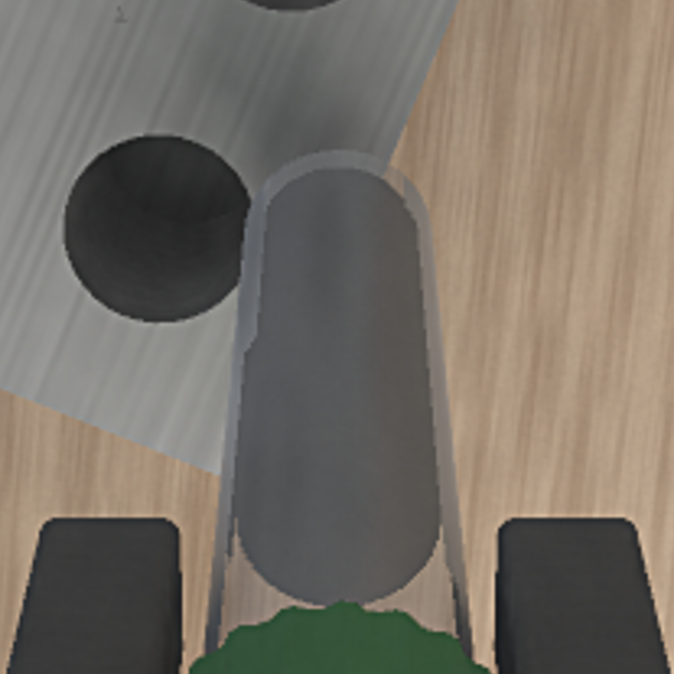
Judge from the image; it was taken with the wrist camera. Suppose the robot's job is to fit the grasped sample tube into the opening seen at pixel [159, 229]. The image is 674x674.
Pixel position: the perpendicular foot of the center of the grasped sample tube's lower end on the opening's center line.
(151, 253)

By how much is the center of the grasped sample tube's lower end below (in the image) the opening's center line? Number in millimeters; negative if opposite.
-1.9

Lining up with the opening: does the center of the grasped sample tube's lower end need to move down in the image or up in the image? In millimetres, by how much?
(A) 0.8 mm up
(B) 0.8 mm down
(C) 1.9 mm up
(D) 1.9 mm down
D

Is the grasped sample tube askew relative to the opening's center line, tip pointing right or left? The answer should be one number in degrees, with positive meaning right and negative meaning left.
0

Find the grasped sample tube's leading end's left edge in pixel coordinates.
(254, 232)

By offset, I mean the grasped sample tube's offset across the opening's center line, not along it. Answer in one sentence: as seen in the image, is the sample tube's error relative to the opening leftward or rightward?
Its error is rightward.

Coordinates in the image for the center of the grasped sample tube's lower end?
(338, 232)

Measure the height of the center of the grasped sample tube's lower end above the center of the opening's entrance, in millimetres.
8.5

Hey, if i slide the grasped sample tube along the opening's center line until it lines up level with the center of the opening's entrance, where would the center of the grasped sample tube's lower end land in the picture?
(338, 209)

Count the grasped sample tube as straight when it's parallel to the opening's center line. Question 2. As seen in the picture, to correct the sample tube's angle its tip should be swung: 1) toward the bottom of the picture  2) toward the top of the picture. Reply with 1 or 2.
1

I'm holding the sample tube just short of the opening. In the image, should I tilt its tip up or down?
Down
